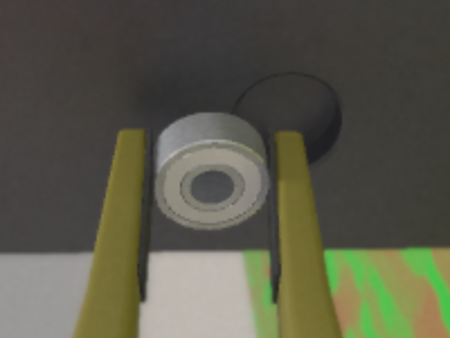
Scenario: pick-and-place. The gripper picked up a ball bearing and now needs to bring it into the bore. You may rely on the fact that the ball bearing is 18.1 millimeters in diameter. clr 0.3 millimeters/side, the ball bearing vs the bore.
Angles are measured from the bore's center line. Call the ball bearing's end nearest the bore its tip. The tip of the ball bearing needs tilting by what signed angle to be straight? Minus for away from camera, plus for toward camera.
-7°

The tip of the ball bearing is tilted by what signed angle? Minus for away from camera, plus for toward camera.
+7°

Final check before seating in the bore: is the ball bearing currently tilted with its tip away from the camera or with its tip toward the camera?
It is tilted with its tip 7° toward the camera.

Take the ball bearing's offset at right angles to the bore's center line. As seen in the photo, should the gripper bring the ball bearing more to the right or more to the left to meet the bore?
It should bring it more to the right.

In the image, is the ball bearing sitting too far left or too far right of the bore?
Left

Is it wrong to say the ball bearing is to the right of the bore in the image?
Yes

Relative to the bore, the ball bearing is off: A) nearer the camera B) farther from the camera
A

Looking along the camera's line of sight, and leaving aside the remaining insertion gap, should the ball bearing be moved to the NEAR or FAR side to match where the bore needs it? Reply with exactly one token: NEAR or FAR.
FAR
